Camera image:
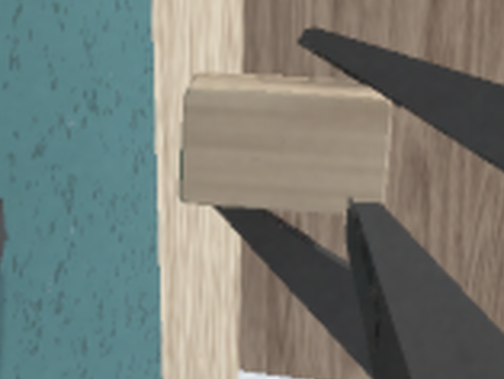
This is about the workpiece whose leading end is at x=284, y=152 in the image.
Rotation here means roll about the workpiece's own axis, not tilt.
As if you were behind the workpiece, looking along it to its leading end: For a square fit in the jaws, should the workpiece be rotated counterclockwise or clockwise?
counterclockwise
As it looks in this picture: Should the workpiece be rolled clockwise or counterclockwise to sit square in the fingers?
clockwise
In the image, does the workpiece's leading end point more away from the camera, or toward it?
toward
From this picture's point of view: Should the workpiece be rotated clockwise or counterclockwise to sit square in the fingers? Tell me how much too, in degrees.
29° clockwise
